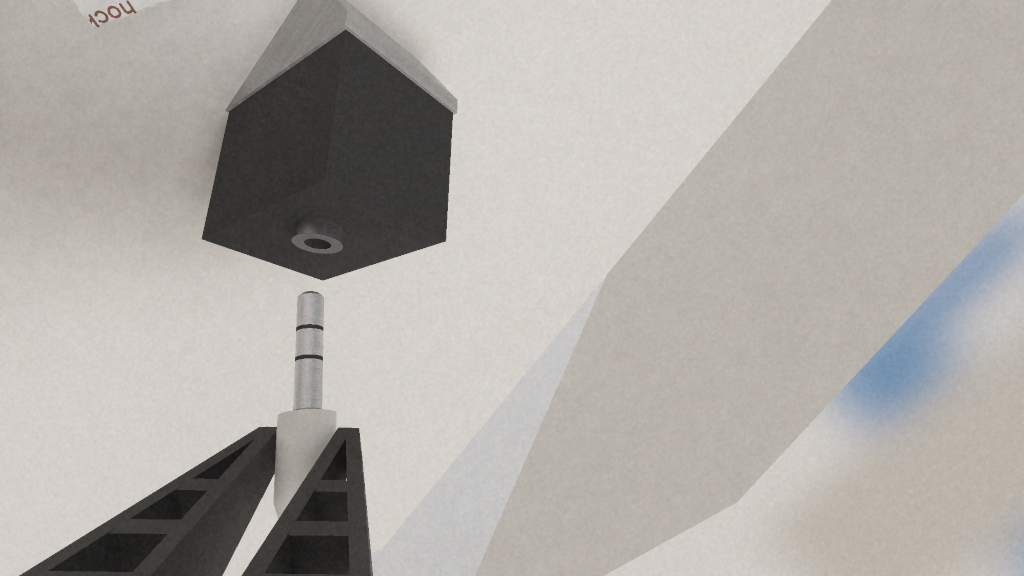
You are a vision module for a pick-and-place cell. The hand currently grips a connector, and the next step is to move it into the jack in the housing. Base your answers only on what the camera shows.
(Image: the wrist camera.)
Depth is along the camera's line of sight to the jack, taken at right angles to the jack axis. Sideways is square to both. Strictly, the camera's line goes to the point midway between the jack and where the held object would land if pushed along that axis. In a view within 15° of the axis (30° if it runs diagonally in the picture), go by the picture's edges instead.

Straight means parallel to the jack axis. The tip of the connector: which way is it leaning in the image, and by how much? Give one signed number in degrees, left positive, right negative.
6°

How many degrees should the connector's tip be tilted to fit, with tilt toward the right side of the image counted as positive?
6°

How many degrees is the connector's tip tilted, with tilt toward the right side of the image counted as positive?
-6°

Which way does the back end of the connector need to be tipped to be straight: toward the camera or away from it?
The back end needs to be tipped away from the camera.
